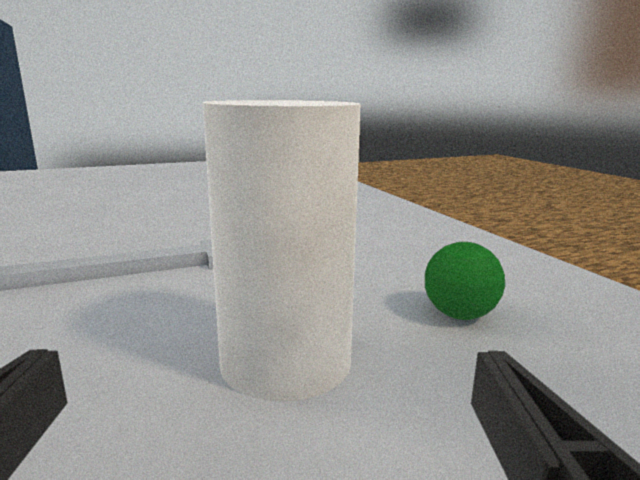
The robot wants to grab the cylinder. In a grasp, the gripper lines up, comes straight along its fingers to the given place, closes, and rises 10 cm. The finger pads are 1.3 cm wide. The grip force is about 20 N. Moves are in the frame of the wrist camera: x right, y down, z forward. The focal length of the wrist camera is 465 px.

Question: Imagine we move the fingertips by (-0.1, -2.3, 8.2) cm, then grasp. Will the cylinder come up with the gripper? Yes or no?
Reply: Yes

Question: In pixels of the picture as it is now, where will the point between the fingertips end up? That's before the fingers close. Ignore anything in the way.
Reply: (290, 254)

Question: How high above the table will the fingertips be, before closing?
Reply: 5.0 cm
